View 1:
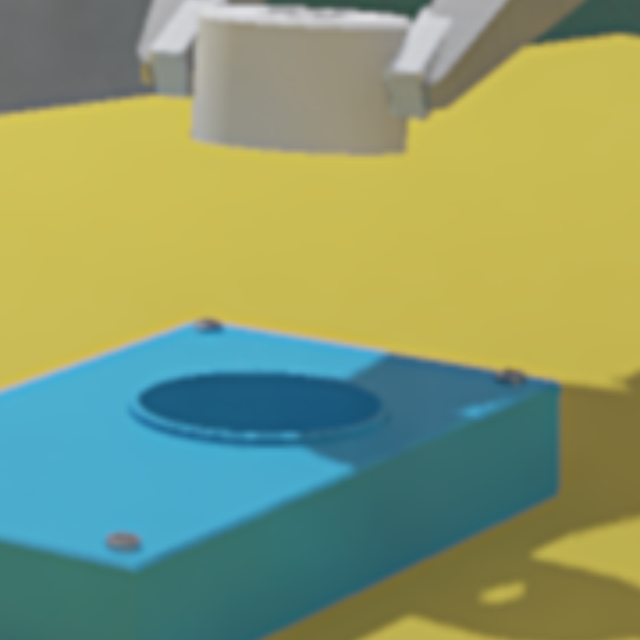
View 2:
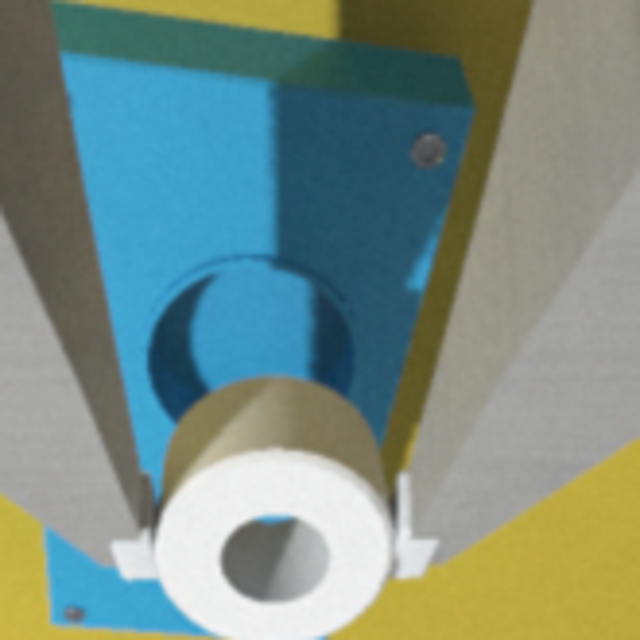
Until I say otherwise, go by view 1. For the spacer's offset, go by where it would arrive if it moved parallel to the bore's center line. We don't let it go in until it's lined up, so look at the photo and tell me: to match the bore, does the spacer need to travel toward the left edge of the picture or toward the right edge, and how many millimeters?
Toward the left edge, 5.4 mm

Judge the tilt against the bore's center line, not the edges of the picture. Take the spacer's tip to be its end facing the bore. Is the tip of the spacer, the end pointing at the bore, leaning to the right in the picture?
No

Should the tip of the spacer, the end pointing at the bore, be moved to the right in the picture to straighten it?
Yes

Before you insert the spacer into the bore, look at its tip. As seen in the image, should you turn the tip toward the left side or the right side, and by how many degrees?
The right side, 3 degrees

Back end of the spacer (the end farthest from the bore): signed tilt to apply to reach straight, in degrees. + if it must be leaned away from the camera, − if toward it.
-7°

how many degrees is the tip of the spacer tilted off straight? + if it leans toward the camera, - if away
+7°

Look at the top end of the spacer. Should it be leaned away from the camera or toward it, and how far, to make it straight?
Toward the camera, 7 degrees

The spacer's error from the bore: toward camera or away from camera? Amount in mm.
Away from camera, 5.5 mm.

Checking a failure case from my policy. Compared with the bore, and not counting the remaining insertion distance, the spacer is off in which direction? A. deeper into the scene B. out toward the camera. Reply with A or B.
A
